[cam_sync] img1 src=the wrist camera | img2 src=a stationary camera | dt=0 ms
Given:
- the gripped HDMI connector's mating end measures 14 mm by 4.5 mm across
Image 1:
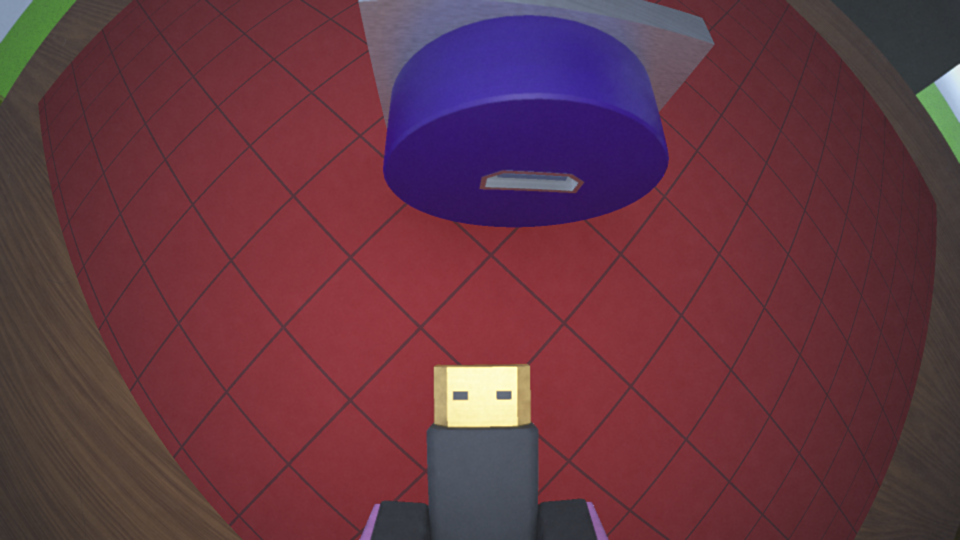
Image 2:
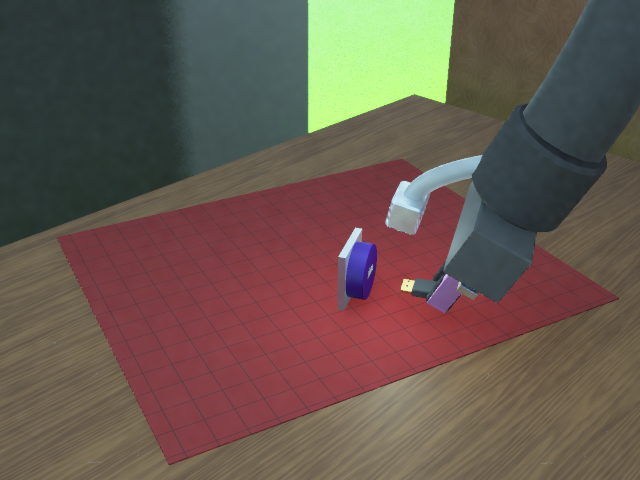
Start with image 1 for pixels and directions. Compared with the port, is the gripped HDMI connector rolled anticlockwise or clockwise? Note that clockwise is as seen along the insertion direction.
anticlockwise
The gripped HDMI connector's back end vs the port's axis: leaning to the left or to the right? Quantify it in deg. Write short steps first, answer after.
Tip at (481, 365)
20 mm back along its center line: (483, 493)
If it were straight, that would be at (483, 493)
The difference has a component of 0.0 px to the left
At about 6.67 px/mm, that's 0.0 / 6.67 = 0.0 mm
Its back end leans asin(0.0 / 20) = 0° that way
So: 0 deg
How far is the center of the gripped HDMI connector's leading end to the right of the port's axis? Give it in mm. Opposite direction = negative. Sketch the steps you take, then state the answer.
Tip at (481, 365), port at (533, 181)
Gap along the axis ≈ 28.0 mm
Pushed straight in, it lands at (480, 186)
Its miss has a component of 53.3 px to the left
Scale that way ≈ 6.27 px/mm
Offset = 53.3 / 6.27 = 8.5 mm
So: -8.5
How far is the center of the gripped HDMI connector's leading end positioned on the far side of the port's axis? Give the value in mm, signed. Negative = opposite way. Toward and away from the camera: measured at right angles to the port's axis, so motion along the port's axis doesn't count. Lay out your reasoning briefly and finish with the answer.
Image 1: tip at (481, 365), port at (533, 181)
Image 2: tip at (402, 284), port at (370, 270)
Let g be the gap along the axis, d the offset away from image 1's camera, and s the offset to the right in image 1
s ≈ -8.5 mm
In image 1 it looks 25.6 mm out along the axis: 0.91 g + 0.42 d + 0.03 s = 25.6
In image 2 it looks 6.6 mm across the axis (down is positive): 0.74 d - 0.67 s = 6.6
Solving: g = 27.8 mm, d = 1.2 mm
So: 1.2
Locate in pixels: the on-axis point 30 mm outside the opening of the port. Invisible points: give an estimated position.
(540, 377)
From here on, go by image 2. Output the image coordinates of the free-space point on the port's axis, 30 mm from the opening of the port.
(407, 277)
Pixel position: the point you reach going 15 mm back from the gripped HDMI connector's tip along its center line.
(421, 288)
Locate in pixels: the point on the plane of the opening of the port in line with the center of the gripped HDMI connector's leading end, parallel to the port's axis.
(367, 278)
